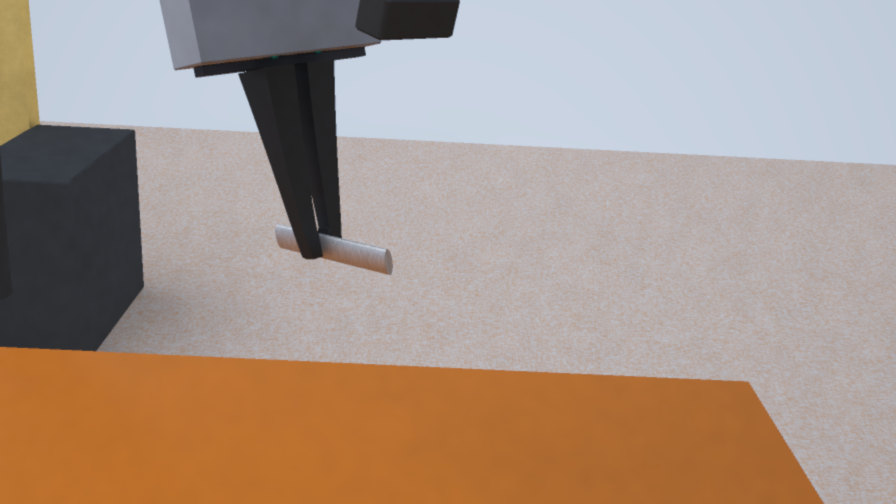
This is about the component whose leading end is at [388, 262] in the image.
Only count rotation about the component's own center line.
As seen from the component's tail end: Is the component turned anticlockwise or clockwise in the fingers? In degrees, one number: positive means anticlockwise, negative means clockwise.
-11.8
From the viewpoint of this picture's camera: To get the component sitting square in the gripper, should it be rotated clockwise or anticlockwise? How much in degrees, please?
clockwise, 11.8°
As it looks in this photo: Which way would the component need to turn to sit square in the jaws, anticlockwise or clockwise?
clockwise
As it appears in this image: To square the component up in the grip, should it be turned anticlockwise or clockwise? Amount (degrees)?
clockwise, 11.8°
